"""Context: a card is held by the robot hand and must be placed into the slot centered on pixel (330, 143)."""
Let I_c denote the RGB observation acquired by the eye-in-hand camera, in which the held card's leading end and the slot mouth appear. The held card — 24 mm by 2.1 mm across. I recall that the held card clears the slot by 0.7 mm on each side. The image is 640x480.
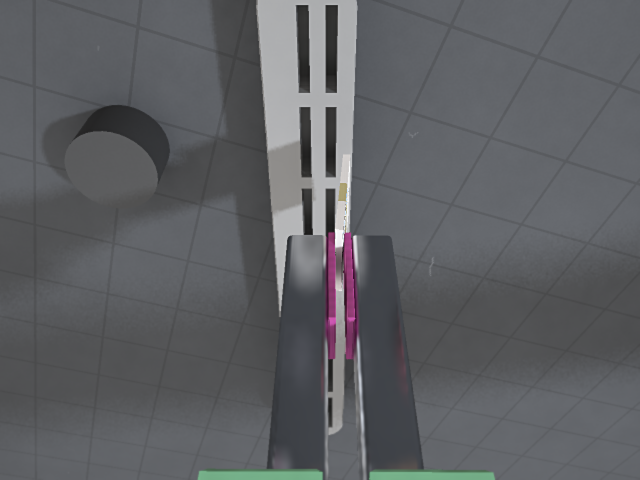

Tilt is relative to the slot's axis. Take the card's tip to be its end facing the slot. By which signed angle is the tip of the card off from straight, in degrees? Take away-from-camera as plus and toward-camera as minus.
-5.7°
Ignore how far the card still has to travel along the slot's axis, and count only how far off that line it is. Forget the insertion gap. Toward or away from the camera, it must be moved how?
Toward the camera
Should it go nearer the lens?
Yes
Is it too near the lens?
No
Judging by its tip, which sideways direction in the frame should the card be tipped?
Left
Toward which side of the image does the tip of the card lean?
Right
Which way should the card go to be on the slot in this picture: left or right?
left
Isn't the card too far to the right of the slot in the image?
Yes
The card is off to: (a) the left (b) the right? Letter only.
b
